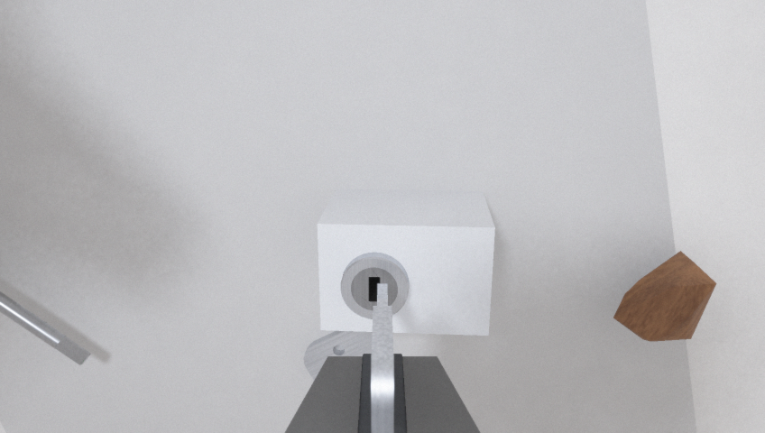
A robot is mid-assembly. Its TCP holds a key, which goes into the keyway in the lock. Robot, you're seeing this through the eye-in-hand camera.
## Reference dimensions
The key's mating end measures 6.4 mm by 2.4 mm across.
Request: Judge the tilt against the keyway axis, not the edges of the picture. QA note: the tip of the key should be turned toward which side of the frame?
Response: Right
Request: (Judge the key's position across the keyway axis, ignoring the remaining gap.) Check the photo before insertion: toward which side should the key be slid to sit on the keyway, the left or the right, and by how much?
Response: The left, 2.0 mm
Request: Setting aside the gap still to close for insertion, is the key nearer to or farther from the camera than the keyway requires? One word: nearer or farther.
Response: nearer
